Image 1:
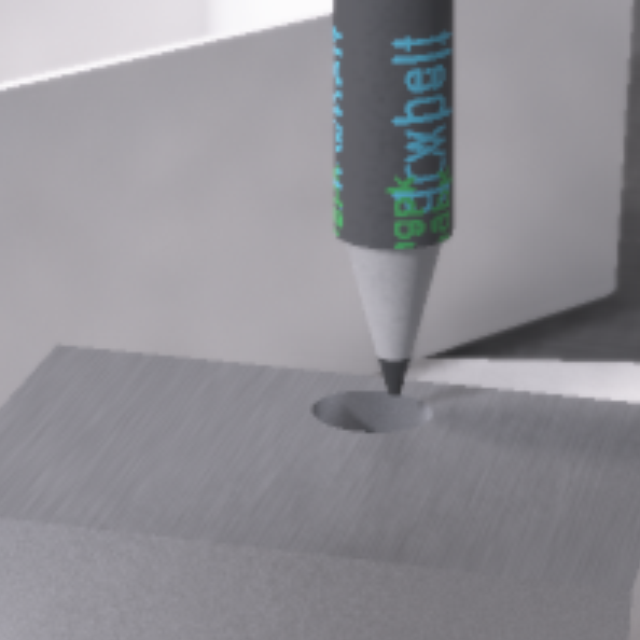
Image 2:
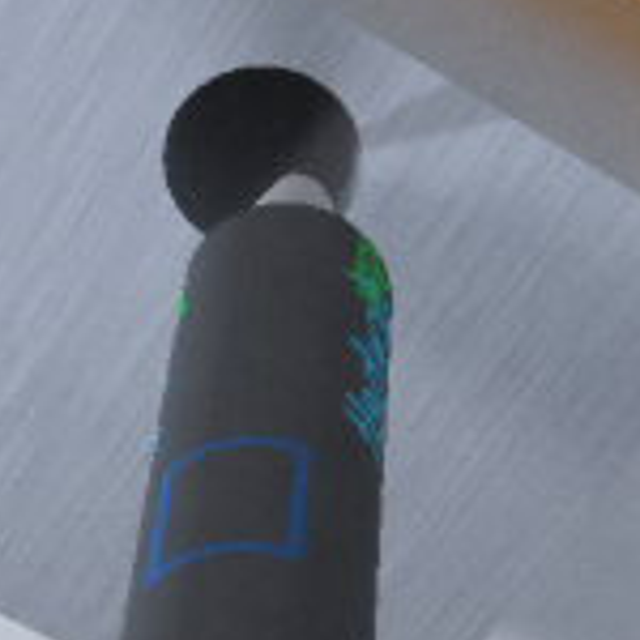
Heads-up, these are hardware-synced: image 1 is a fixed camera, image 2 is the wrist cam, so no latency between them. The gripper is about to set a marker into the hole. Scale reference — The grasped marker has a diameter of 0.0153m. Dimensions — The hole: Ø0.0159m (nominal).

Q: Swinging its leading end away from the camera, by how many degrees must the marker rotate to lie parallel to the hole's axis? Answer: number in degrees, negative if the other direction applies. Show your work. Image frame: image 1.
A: If it were straight, the marker would be seen about 70° from end-on
It's seen about 71° from end-on
Its tail end leans 71 - 70 = 1° farther from the camera, so its leading end points closer to the camera
Final answer: 1
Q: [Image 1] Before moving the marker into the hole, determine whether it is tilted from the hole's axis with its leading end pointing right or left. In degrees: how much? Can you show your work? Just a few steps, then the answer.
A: Leading end at (394, 394)
50 mm back along its center line: (393, 24)
If it were straight, that would be at (408, 26)
The difference has a component of 14.7 px left
At about 7.87 px/mm, that's 14.7 / 7.87 = 1.9 mm
Its tail end leans asin(1.9 / 50) = 2° that way, so its leading end points right
Final answer: right, 2 deg
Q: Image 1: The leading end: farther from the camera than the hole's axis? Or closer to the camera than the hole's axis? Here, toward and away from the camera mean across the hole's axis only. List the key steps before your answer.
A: Image 1: leading end at (394, 394), hole at (371, 411)
Image 2: leading end at (301, 172), hole at (262, 161)
Let g be the gap along the axis, d the offset away from image 1's camera, and s the offset to the right in image 1
s ≈ 2.9 mm
In image 1 it looks 2.3 mm out along the axis: 0.94 g + 0.35 d = 2.3
In image 2 it looks 0.7 mm out along the axis: 0.42 g - 0.86 d + 0.27 s = 0.7
Solving: g = 2.0 mm, d = 1.1 mm
Final answer: farther
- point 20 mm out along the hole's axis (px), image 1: (376, 267)
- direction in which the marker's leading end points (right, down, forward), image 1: [0.03, 0.94, 0.33]
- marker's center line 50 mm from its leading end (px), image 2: (265, 489)
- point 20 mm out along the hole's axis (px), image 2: (255, 279)
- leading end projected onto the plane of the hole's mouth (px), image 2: (301, 161)
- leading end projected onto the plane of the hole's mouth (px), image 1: (393, 409)
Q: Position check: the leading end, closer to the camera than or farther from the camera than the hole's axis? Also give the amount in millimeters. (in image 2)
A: closer, 0.2 mm
